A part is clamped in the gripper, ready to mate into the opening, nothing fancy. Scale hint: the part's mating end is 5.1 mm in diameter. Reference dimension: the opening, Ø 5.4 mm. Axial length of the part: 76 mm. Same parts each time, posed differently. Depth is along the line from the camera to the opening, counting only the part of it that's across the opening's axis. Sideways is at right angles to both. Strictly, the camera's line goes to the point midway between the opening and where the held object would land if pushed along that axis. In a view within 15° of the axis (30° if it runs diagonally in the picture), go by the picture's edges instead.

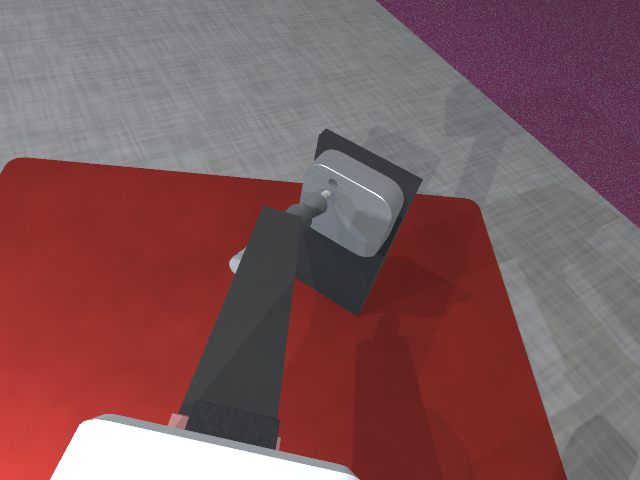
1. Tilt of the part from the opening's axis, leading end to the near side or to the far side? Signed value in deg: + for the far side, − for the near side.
+13
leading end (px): (329, 193)
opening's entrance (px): (332, 183)
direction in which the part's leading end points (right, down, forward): [0.48, -0.45, 0.75]

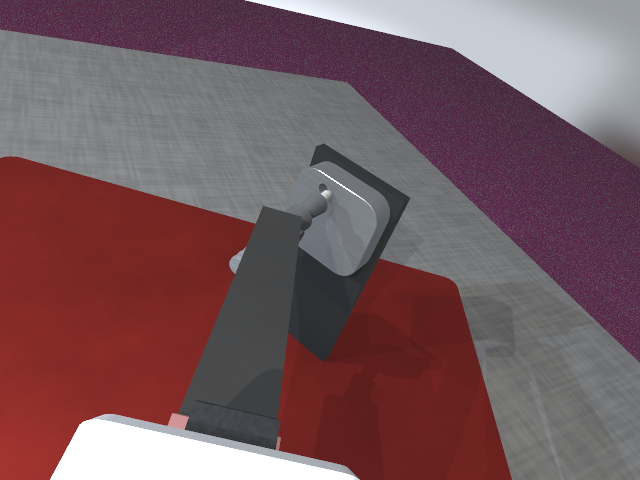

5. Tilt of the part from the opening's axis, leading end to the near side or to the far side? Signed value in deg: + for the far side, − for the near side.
+3
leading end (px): (329, 193)
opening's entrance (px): (323, 188)
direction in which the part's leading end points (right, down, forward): [0.48, -0.45, 0.75]

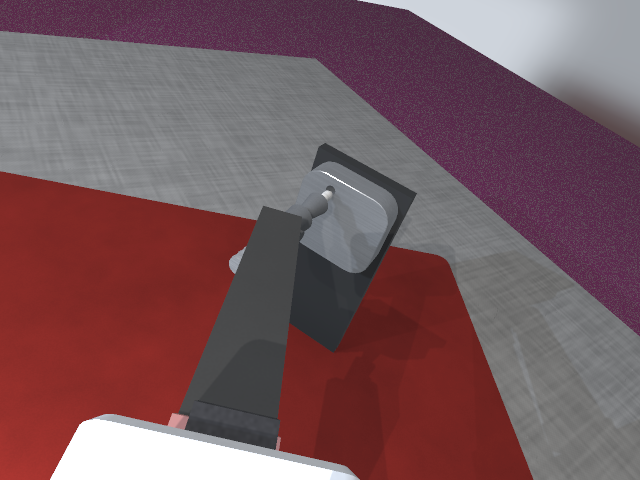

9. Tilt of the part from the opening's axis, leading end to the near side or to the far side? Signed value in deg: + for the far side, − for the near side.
0
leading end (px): (329, 193)
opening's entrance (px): (330, 190)
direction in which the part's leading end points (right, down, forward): [0.48, -0.45, 0.75]

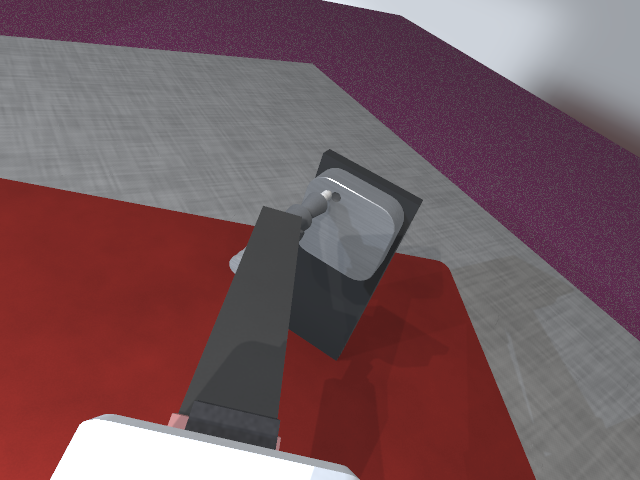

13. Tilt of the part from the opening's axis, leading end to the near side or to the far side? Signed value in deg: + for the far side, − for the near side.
-1
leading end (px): (329, 193)
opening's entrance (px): (336, 197)
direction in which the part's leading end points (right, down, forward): [0.48, -0.45, 0.75]

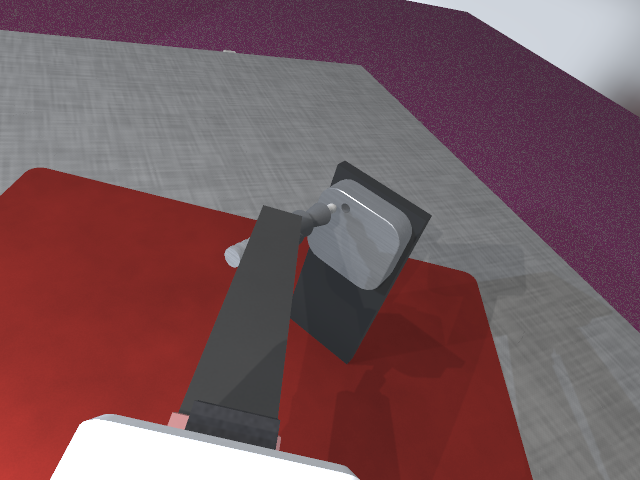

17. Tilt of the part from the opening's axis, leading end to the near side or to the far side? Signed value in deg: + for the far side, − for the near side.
+7
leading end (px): (334, 207)
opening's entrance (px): (345, 208)
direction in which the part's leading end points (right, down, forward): [0.54, -0.31, 0.78]

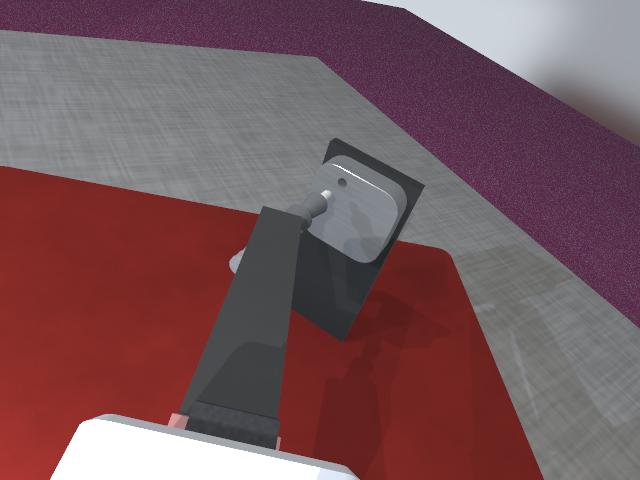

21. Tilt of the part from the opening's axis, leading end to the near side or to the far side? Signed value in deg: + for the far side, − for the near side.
0
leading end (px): (329, 193)
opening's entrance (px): (342, 182)
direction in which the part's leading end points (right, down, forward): [0.48, -0.45, 0.75]

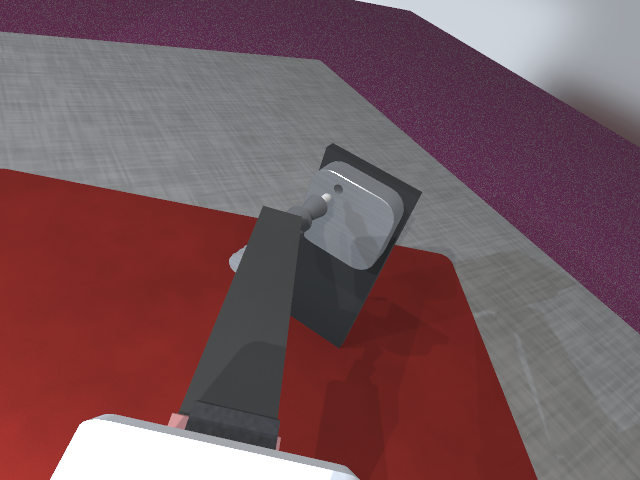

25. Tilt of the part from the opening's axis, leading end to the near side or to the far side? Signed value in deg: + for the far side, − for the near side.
+2
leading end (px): (328, 196)
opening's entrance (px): (338, 189)
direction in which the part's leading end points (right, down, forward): [0.48, -0.42, 0.77]

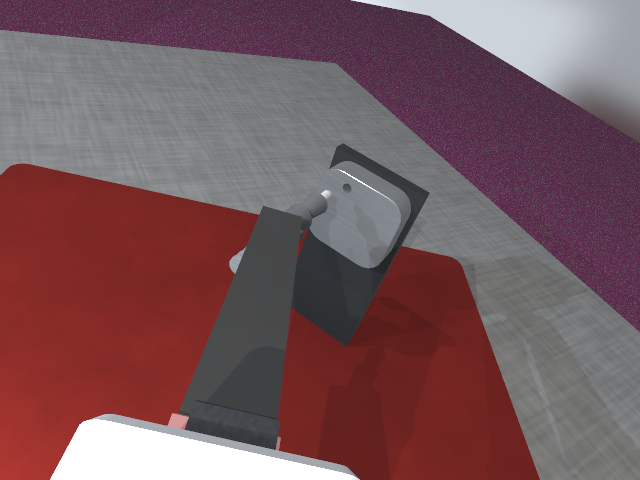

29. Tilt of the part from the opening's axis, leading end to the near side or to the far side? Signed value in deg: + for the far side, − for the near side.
+2
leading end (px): (329, 193)
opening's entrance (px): (347, 188)
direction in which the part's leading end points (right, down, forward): [0.48, -0.45, 0.75]
